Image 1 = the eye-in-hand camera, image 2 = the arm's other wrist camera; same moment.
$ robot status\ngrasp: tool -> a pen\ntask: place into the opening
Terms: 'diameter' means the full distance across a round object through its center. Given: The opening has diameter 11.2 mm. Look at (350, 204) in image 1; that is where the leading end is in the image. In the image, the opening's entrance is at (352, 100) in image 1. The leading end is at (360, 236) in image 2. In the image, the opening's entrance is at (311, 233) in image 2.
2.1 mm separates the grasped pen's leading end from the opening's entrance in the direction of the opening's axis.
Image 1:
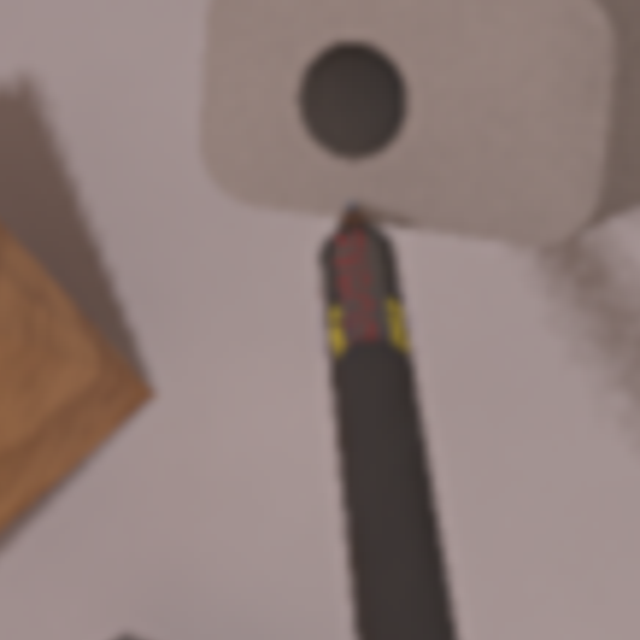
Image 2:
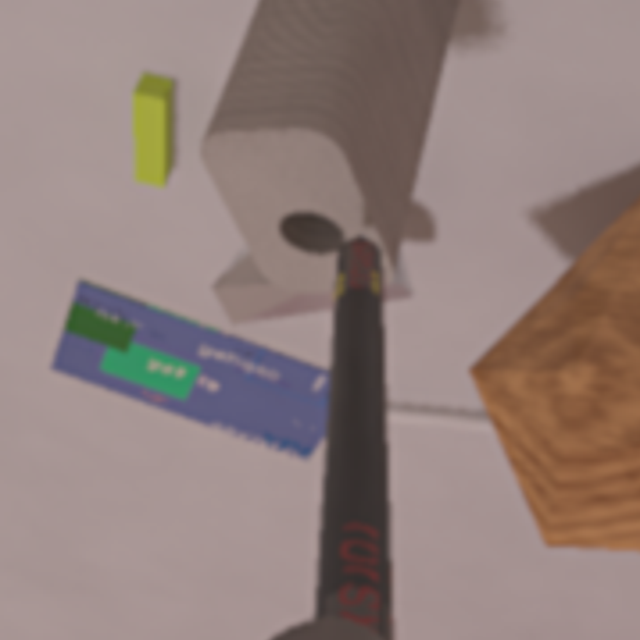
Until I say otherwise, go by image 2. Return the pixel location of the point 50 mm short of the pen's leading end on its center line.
(357, 378)
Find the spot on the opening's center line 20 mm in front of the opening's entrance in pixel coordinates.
(281, 333)
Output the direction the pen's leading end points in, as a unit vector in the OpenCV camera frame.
[0.00, -0.25, 0.97]
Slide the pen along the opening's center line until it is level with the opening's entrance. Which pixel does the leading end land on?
(363, 226)
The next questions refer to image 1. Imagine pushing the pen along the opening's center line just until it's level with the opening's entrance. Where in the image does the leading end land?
(359, 201)
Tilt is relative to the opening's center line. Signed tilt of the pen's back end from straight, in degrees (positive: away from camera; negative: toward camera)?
-21°
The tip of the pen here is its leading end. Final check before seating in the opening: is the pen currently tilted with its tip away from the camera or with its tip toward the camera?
It is tilted with its tip 21° away from the camera.
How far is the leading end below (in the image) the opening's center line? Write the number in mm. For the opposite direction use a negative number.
+9.3
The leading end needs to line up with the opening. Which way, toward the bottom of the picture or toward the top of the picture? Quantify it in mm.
up, 9.3 mm
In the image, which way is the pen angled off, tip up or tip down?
Tip up
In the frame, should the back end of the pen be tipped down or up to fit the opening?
up
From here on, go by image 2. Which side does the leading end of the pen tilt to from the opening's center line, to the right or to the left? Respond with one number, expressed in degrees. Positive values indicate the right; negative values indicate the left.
-4
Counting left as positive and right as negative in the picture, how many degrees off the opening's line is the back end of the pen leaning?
-4°
